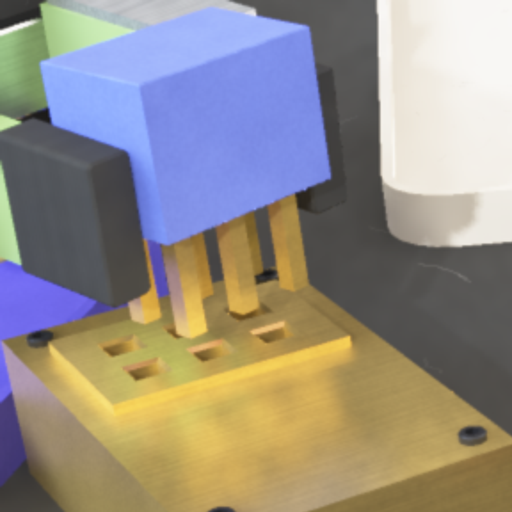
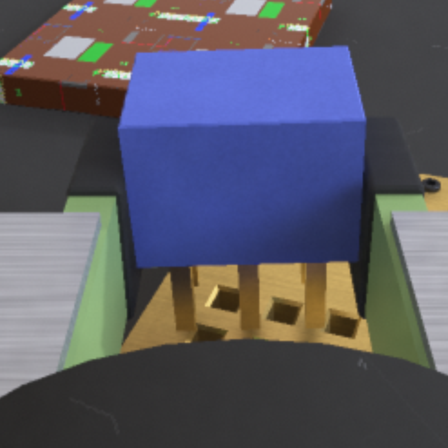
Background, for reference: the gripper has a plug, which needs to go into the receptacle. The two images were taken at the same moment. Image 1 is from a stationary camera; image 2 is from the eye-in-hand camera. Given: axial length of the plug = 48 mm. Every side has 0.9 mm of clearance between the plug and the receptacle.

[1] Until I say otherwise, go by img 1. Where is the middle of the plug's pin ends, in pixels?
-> (221, 302)
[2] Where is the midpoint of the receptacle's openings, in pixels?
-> (199, 338)
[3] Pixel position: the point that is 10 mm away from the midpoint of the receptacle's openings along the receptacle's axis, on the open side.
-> (190, 288)
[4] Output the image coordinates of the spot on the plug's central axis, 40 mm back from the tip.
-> (184, 87)
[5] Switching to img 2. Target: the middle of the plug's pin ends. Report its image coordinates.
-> (250, 300)
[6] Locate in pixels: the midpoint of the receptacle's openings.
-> (273, 330)
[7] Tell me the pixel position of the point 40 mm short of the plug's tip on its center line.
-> (243, 123)
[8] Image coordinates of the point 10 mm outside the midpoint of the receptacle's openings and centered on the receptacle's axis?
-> (273, 292)
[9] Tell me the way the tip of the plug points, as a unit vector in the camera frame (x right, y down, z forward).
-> [0.03, 0.83, 0.55]
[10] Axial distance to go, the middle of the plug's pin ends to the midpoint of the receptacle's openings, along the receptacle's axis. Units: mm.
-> 6.1 mm
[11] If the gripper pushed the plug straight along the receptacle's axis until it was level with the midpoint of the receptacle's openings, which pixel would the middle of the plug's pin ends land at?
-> (250, 323)
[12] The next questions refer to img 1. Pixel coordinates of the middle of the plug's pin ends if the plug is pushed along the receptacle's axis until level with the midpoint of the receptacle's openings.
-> (226, 332)
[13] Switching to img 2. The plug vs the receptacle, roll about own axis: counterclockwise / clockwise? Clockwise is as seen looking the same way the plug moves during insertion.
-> Counterclockwise
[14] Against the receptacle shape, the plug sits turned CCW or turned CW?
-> CCW
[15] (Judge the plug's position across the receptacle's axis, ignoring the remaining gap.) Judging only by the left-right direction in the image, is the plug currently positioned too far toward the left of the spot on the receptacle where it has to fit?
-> Yes
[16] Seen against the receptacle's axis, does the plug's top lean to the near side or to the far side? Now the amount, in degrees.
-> Near side, 1 degree
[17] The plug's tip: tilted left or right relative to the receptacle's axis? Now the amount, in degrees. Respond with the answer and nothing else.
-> Right, 1 degree
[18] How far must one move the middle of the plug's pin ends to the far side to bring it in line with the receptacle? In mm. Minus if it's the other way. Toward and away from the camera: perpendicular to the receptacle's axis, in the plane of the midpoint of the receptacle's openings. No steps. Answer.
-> -2.2
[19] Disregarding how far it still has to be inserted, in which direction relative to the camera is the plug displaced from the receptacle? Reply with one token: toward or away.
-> away
